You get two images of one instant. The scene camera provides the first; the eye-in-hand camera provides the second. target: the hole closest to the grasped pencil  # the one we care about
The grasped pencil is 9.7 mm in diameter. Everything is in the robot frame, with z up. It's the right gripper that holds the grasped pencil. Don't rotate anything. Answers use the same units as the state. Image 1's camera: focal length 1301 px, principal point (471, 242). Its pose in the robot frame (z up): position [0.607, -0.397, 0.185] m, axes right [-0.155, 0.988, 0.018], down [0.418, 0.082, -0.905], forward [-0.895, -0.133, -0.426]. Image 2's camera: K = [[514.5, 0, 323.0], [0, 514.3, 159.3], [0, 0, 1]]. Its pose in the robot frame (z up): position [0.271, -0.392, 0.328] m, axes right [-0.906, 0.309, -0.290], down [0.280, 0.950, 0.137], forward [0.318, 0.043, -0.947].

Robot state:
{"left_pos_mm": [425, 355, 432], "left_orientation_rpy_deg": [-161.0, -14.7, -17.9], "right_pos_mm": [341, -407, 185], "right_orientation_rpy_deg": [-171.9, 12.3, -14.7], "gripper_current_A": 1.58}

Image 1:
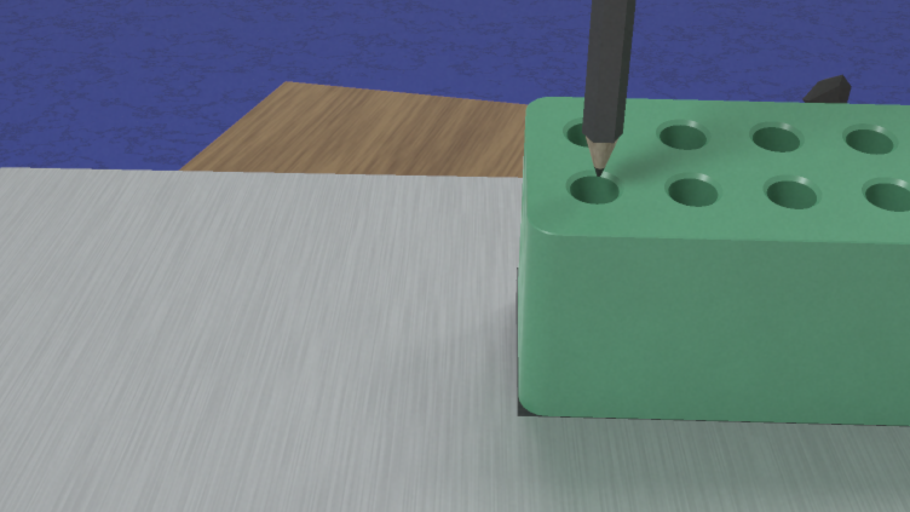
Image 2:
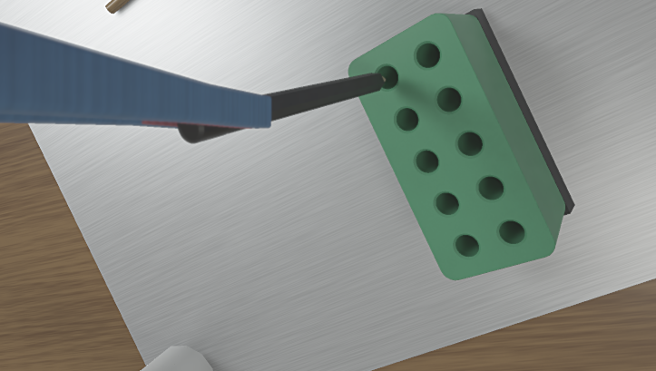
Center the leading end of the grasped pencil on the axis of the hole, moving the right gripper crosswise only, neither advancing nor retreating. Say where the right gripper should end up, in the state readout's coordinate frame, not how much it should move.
[341, -408, 185]
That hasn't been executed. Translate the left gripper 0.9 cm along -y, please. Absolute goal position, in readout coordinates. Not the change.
[425, 346, 432]
